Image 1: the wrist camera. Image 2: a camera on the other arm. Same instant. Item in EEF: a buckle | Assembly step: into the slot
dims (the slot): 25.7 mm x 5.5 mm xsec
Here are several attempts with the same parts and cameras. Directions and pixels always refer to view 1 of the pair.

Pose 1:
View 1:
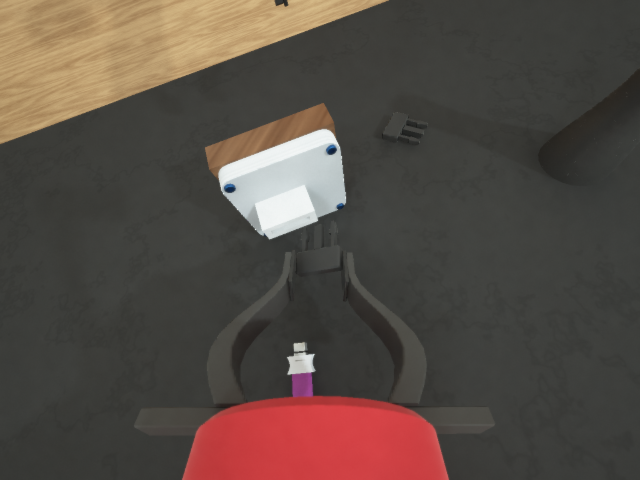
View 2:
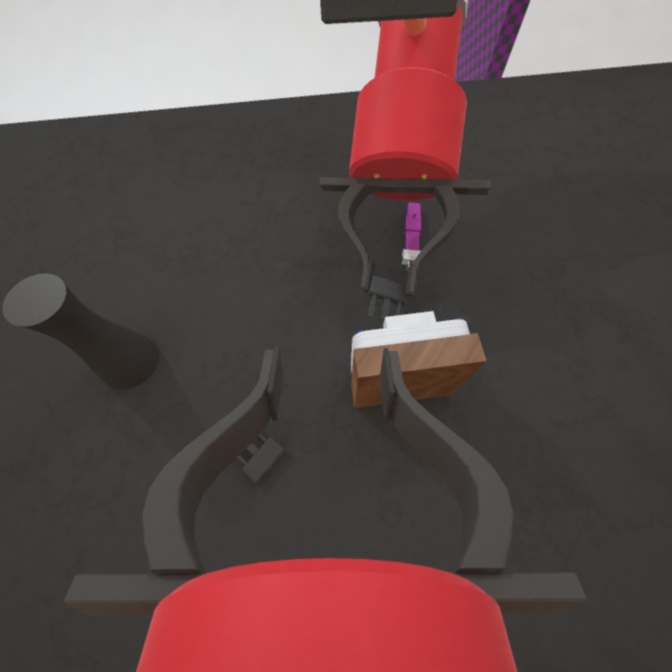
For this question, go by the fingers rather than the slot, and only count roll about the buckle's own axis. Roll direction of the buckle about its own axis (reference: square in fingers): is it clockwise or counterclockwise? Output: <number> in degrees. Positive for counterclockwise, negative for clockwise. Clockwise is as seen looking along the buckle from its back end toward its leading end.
+25
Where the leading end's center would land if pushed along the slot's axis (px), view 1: (317, 221)
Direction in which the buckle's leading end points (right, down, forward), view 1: [0.00, -0.88, 0.47]

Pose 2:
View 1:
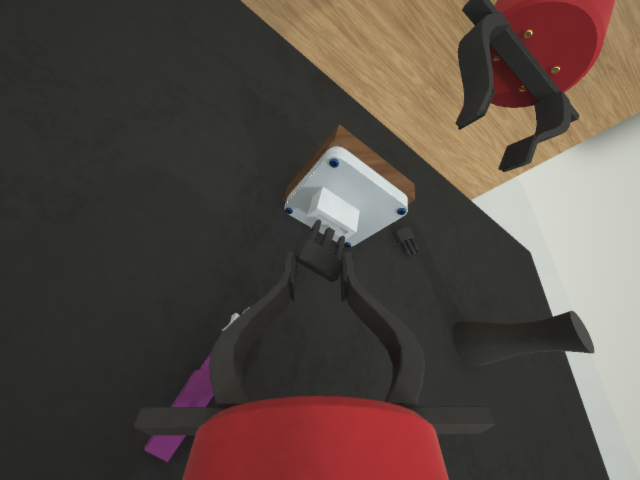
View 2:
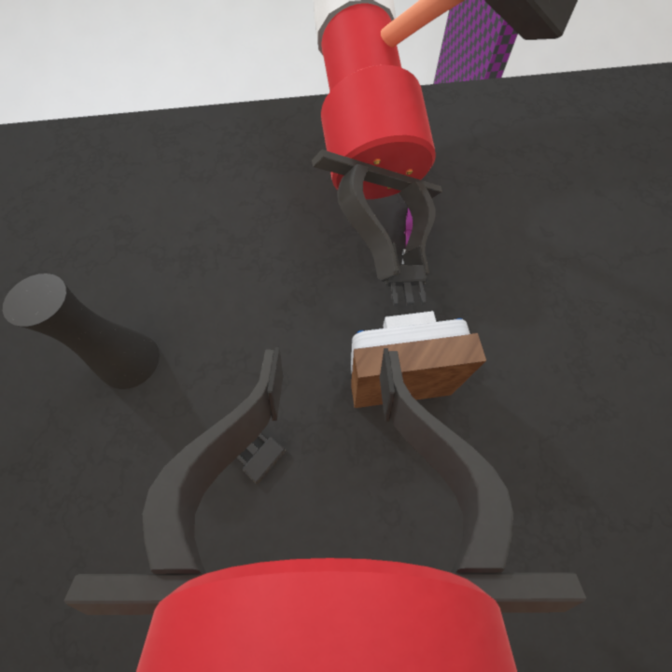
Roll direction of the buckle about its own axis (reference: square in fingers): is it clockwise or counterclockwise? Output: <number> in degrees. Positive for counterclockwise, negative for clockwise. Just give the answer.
-33
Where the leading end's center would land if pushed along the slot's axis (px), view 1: (332, 219)
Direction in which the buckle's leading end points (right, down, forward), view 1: [0.28, -0.77, 0.57]

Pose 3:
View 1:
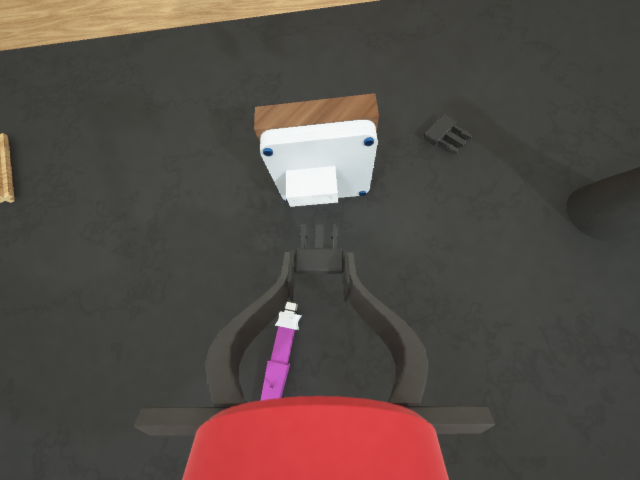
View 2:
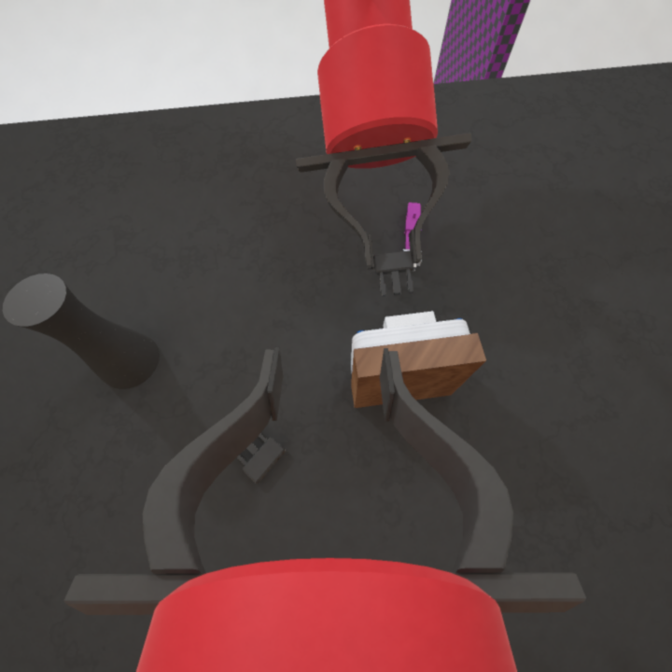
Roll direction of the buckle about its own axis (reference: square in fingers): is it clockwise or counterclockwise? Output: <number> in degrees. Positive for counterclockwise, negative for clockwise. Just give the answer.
0
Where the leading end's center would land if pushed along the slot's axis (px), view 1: (317, 198)
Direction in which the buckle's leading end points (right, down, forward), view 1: [0.00, -0.88, 0.47]

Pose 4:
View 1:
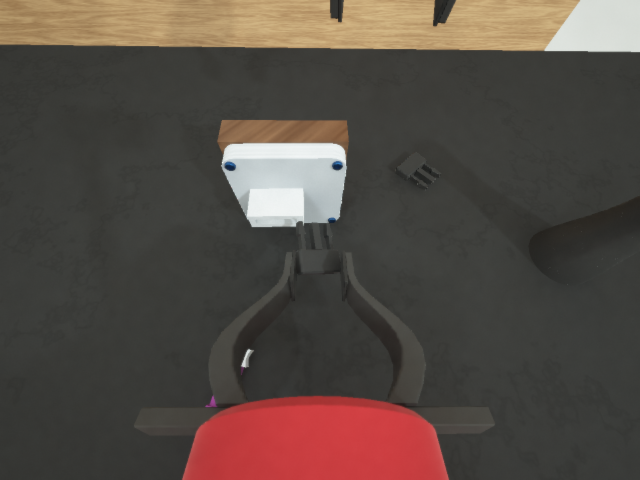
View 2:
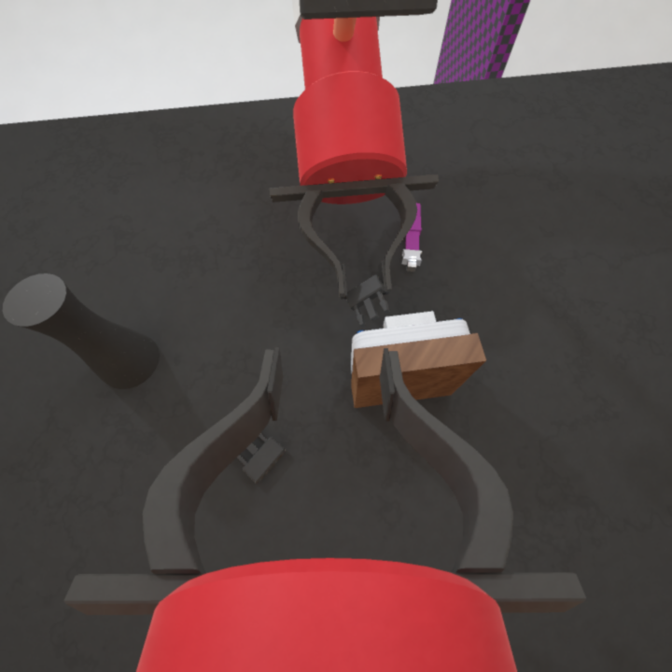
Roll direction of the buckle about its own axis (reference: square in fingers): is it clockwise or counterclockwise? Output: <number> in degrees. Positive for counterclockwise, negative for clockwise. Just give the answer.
-32
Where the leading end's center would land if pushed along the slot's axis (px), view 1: (313, 220)
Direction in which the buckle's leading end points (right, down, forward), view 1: [-0.15, -0.95, 0.27]

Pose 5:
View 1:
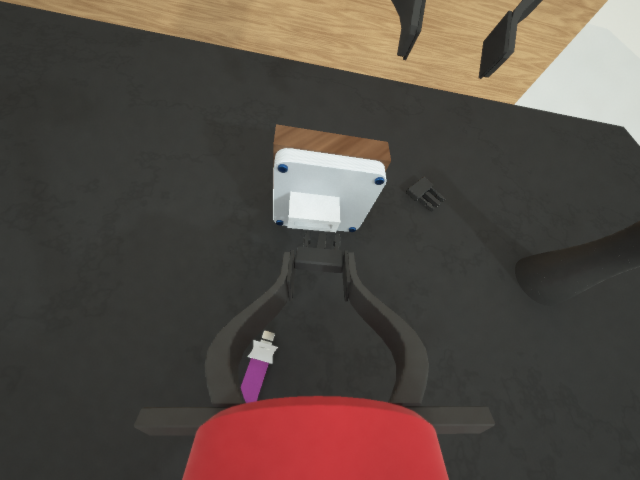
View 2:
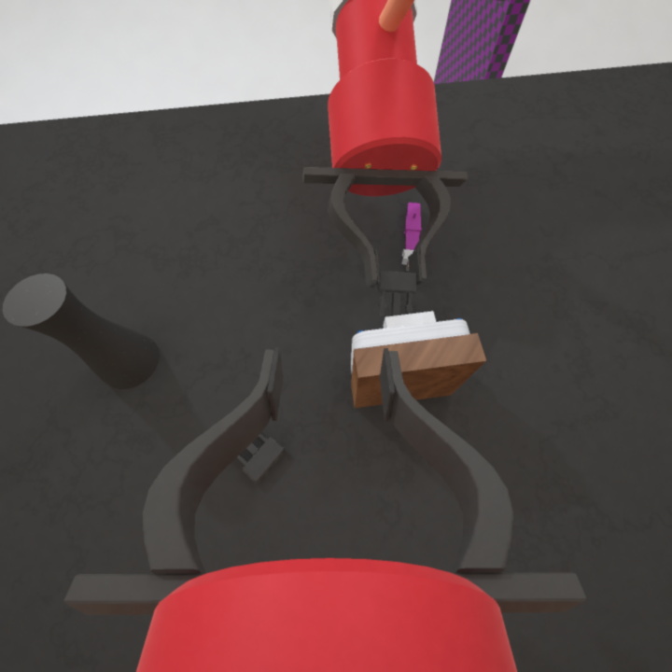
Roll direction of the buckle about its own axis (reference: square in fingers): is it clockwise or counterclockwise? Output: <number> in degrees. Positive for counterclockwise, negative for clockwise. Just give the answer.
-1
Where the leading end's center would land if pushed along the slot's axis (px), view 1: (323, 229)
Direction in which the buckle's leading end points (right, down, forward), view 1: [0.09, -0.61, 0.79]

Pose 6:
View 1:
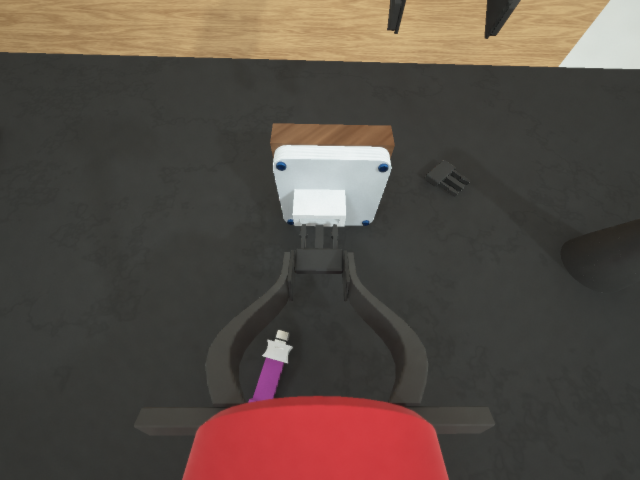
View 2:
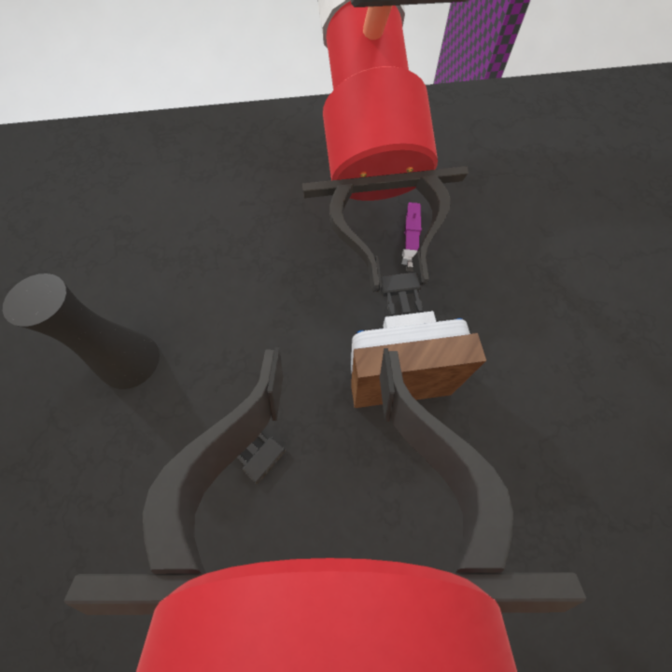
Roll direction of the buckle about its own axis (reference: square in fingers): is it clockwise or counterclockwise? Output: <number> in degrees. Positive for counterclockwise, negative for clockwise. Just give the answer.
0
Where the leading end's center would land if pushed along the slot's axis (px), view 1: (319, 221)
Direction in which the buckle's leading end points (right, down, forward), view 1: [0.00, -0.88, 0.47]
